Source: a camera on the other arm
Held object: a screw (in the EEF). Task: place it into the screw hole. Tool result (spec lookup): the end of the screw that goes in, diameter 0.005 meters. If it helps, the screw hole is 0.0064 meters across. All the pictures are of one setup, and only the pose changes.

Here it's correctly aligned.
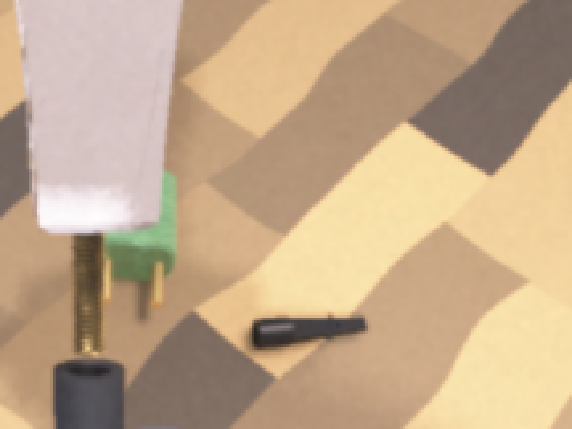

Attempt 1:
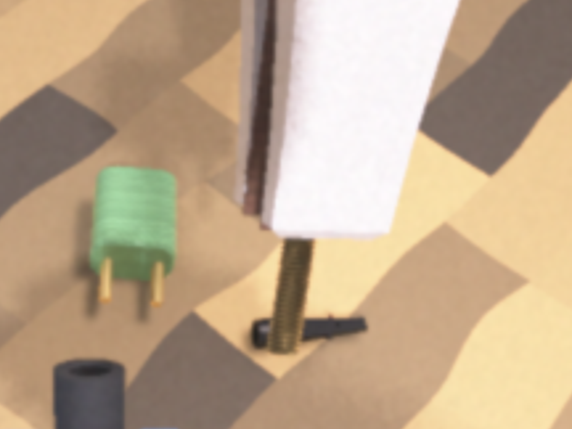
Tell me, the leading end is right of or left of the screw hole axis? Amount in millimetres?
right, 29.0 mm
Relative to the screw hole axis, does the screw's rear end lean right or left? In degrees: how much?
right, 3.5°
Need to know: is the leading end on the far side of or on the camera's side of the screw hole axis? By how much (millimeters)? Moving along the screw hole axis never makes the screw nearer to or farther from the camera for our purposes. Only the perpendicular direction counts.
far side, 4.9 mm
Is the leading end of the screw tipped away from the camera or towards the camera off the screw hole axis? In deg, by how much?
away, 2.1°
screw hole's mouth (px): (89, 368)
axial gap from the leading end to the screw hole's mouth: 1.9 mm

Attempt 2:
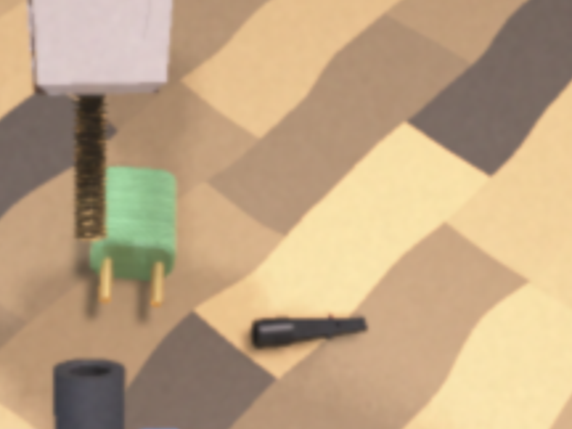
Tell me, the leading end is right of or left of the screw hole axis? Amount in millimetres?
right, 0.3 mm
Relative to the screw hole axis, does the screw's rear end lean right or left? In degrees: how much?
right, 0.2°
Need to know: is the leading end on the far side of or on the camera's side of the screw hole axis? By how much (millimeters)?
camera's side, 1.5 mm
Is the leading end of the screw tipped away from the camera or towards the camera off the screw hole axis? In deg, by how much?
away, 0.6°
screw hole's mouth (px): (89, 368)
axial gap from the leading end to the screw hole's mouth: 19.9 mm

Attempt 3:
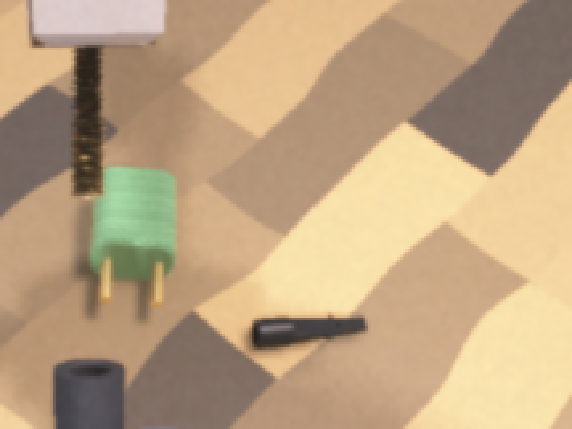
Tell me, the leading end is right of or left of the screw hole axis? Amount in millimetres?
0.0 mm
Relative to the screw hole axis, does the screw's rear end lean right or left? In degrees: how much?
left, 0.1°
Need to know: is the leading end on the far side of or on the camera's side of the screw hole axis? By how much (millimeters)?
far side, 0.1 mm
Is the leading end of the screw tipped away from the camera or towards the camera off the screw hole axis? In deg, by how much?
towards, 0.2°
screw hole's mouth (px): (89, 368)
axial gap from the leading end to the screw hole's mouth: 25.5 mm
